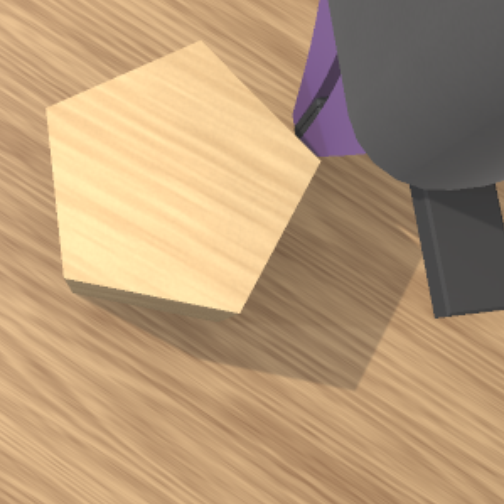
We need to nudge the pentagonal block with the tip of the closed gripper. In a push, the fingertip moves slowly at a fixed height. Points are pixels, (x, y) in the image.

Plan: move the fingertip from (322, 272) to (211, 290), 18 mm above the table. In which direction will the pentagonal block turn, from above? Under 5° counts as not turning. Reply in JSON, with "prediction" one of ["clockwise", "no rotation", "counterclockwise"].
{"prediction": "clockwise"}
